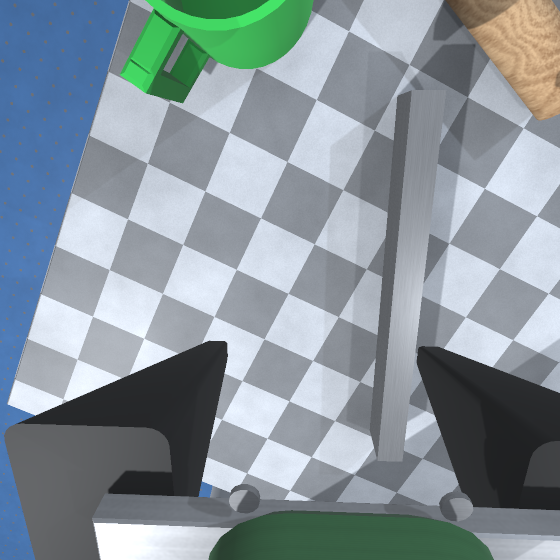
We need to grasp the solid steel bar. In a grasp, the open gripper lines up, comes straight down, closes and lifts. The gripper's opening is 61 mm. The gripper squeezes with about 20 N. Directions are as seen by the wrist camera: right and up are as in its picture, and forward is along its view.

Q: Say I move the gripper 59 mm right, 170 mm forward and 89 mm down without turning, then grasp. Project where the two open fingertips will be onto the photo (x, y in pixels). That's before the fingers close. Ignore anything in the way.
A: (337, 432) and (421, 435)

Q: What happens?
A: It swings in the fingers, since they grip too far from its center of mass.

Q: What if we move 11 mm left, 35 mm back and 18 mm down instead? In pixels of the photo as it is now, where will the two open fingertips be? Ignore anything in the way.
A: (163, 446) and (418, 455)

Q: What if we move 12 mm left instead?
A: (189, 350) and (379, 355)
